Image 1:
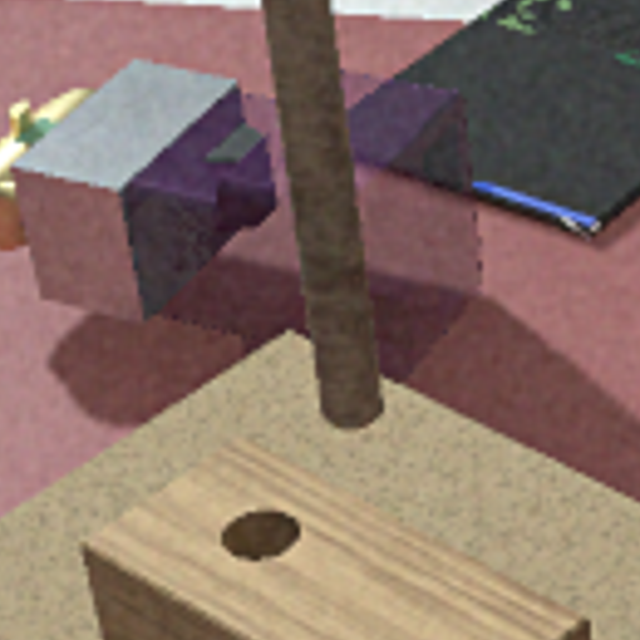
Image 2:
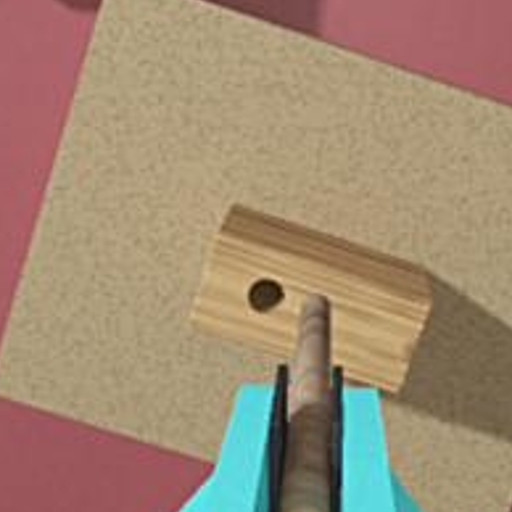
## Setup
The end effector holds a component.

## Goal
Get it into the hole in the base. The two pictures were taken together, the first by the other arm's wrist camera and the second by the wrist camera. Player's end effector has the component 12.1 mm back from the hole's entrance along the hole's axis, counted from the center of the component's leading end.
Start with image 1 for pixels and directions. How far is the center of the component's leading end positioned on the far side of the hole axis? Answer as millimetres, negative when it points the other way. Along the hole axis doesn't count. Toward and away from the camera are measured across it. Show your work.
Image 1: tip at x=353, y=417, hole at x=260, y=534
Image 2: tip at x=316, y=306, hole at x=266, y=296
Let g be the gap along the axis, d the offset away from image 1's camera, and s the offset to the right in image 1
s ≈ 8.5 mm
In image 1 it looks 7.5 mm out along the axis: 0.79 g + 0.62 d - 0.02 s = 7.5
In image 2 it looks -0.3 mm out along the axis: 0.3 g - 0.66 d - 0.69 s = -0.3
Solving: g = 12.0 mm, d = -3.0 mm
Answer: -3.0
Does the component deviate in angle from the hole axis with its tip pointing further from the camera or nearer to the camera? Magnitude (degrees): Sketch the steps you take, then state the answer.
Tip at x=353, y=417
30 mm back along its center line: x=305, y=66
If it were straight, that would be at x=302, y=67
The difference has a component of 0.6 px further from the camera
At about 7.18 px/mm, that's 0.6 / 7.18 = 0.1 mm
Its rear end leans asin(0.1 / 30) = 0° that way
Answer: 0°
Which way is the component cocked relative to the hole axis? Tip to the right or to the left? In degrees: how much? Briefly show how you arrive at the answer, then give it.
Tip at x=353, y=417
30 mm back along its center line: x=305, y=66
If it were straight, that would be at x=302, y=67
The difference has a component of 3.1 px to the right
At about 14.62 px/mm, that's 3.1 / 14.62 = 0.2 mm
Its rear end leans asin(0.2 / 30) = 0° that way
Answer: 0°
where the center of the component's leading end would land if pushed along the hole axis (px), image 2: x=317, y=284
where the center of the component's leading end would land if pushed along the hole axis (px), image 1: x=371, y=540
